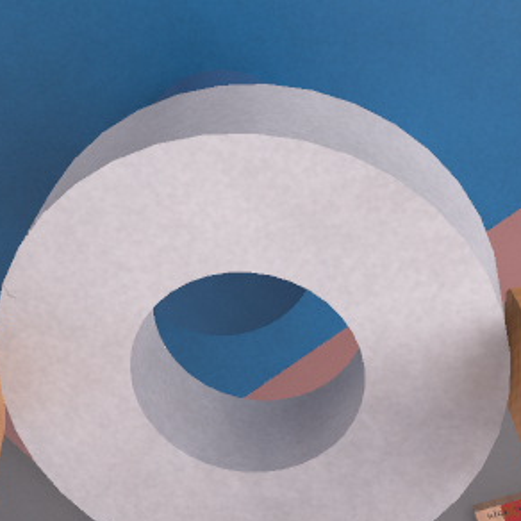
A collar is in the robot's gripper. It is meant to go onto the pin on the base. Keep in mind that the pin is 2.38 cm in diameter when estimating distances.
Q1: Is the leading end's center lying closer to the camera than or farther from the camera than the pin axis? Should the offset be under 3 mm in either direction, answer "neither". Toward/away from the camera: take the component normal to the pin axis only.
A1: neither
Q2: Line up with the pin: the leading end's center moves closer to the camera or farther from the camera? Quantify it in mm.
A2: 1 mm closer
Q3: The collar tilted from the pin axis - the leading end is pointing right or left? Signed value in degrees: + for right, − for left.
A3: 7.3
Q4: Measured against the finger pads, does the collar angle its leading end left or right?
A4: Right
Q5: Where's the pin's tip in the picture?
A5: (222, 253)
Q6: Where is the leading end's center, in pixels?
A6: (259, 310)
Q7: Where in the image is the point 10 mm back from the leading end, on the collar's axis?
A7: (250, 355)
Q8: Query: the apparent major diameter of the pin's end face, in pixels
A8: 191
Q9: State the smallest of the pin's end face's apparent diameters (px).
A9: 170
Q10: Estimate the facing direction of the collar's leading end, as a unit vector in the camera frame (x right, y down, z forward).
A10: [0.12, -0.50, 0.86]
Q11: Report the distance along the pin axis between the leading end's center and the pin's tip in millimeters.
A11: 13 mm
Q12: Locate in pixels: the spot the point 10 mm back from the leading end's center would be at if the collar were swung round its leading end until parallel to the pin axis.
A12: (262, 354)
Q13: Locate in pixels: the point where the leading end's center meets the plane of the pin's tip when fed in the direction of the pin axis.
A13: (255, 258)
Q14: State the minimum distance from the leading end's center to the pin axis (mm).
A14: 4
